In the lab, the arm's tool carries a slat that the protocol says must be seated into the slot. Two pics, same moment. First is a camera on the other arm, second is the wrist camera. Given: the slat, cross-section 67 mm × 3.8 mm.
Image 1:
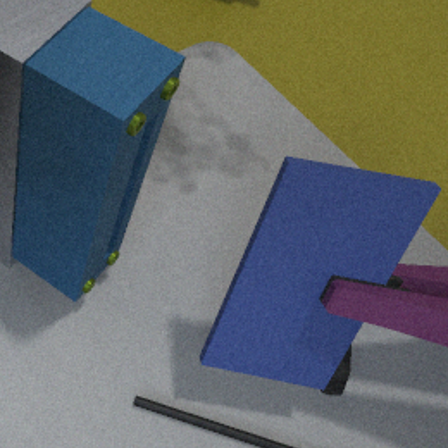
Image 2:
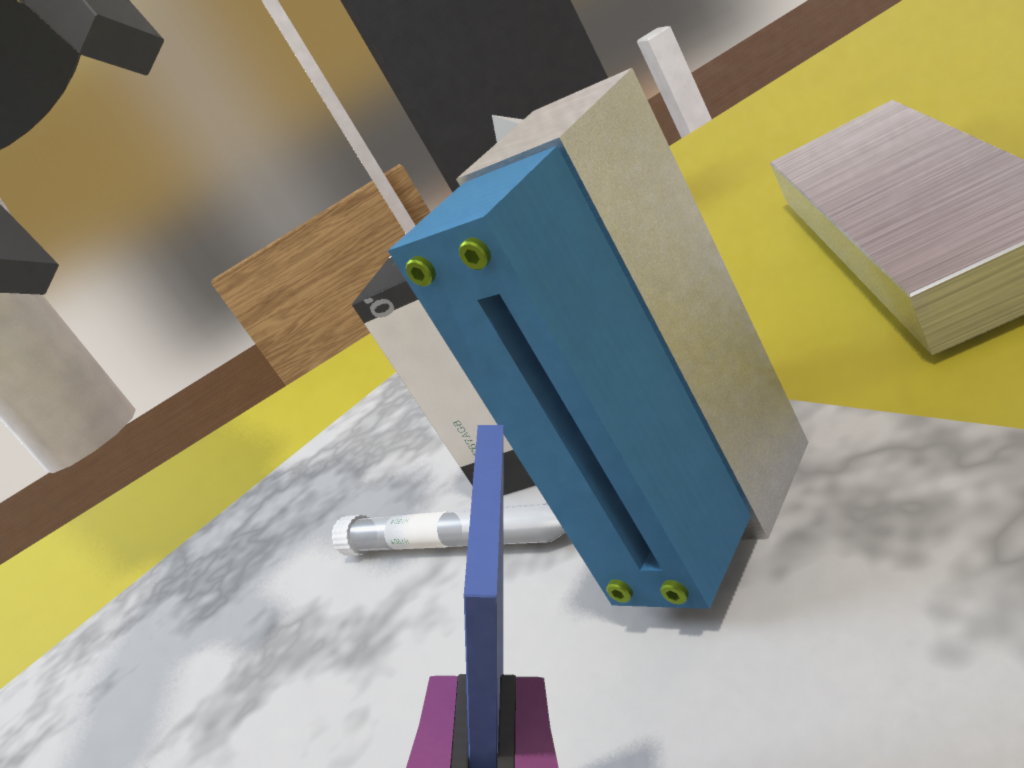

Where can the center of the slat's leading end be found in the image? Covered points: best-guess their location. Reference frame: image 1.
(239,269)
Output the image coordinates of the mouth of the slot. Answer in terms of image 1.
(126,197)
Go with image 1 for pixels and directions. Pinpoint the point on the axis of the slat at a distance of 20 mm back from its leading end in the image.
(313,283)
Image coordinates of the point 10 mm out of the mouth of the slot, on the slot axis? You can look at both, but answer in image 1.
(156,216)
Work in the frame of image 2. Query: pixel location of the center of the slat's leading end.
(492,591)
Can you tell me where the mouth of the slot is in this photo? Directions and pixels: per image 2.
(575,443)
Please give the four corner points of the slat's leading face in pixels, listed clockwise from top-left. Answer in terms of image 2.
(477,424), (503,424), (503,724), (483,724)
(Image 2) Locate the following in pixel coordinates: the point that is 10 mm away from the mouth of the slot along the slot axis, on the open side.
(552,477)
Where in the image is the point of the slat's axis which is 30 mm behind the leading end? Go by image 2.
(485,742)
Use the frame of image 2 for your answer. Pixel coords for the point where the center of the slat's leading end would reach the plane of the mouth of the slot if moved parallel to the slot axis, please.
(584,450)
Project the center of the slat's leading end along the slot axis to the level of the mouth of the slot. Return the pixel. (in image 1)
(127,199)
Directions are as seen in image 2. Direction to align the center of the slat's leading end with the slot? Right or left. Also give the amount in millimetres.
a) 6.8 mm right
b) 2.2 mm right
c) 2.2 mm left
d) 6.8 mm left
c
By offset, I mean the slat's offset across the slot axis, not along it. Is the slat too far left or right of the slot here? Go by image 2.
right
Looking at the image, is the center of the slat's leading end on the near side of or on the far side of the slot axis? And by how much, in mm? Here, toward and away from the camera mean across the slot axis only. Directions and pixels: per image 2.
Far side, 0.4 mm
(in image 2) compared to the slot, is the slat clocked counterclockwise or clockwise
clockwise
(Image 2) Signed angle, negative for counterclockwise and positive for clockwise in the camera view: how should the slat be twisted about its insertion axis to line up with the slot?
-30.4°
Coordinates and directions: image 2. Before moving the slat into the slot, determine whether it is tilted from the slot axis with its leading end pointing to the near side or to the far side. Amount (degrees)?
Far side, 21.9 degrees
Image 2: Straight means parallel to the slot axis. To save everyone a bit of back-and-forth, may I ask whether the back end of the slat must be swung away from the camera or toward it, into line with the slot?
Away
